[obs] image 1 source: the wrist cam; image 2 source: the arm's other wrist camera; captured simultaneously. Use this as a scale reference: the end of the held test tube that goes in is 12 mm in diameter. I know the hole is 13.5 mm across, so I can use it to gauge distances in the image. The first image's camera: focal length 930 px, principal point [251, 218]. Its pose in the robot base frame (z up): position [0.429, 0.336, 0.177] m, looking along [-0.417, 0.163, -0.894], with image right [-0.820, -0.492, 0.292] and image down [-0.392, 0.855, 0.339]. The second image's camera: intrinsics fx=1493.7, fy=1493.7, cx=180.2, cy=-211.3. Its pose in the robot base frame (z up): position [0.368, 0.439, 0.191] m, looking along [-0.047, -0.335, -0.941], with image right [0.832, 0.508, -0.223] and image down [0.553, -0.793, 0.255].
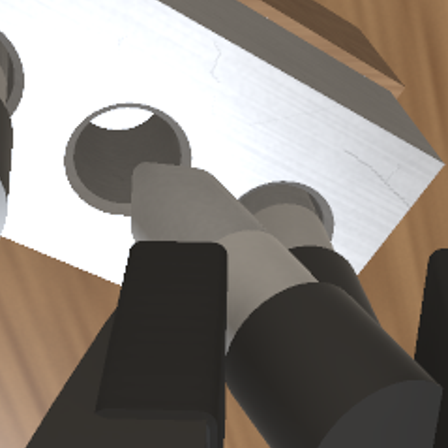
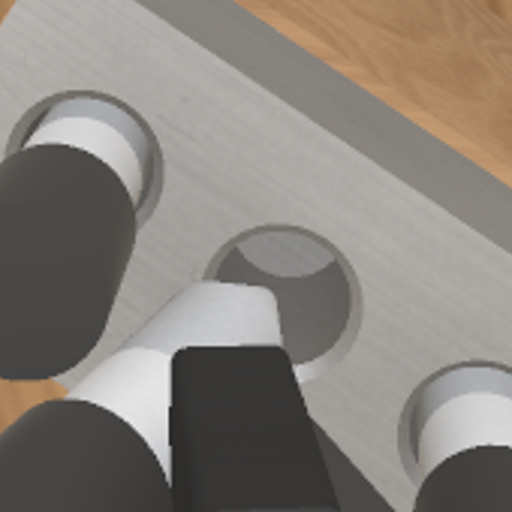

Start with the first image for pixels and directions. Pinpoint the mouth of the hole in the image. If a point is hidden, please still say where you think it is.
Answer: [128, 161]
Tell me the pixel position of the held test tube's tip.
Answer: [143, 173]
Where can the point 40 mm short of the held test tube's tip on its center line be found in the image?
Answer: [307, 364]
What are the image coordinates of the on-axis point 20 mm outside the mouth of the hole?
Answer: [141, 249]
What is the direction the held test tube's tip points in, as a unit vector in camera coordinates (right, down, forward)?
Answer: [-0.46, -0.47, 0.75]
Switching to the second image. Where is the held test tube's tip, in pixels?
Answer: [261, 302]
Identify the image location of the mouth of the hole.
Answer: [280, 304]
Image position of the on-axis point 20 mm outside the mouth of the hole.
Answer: [271, 404]
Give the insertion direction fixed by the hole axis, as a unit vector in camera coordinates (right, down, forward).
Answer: [0.11, -0.08, 0.99]
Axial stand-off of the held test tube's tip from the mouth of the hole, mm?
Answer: 2 mm
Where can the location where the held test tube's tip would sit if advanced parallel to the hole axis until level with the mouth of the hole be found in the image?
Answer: [262, 294]
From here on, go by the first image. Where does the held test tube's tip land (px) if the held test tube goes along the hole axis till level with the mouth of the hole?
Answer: [142, 166]
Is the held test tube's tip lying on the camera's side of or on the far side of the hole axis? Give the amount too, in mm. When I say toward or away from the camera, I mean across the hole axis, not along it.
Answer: Far side, 1 mm
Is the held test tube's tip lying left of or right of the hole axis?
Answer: Right
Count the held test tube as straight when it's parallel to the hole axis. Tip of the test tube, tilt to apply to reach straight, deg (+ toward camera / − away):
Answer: -2°
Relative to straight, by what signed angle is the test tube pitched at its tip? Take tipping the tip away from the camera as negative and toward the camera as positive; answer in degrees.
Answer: +2°
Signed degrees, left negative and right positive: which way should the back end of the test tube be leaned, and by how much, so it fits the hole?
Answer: -17°
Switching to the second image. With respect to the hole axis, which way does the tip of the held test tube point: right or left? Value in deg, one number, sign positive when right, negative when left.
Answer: 17
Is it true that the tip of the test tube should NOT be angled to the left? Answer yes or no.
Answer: no
